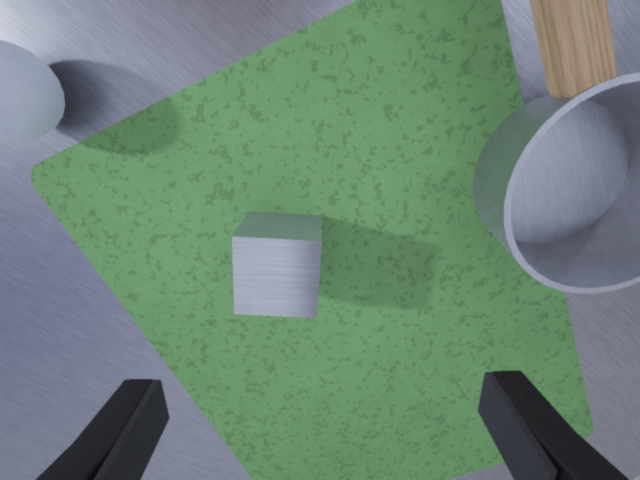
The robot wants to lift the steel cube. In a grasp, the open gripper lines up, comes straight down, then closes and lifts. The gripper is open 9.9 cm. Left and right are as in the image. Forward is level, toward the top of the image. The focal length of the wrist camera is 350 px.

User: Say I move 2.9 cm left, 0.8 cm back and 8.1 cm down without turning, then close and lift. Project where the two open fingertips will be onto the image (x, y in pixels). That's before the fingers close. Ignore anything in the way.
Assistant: (175, 292) and (359, 288)

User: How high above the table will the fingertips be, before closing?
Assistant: 5.7 cm

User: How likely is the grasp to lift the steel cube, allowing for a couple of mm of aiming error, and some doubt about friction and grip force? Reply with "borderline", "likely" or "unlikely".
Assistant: unlikely
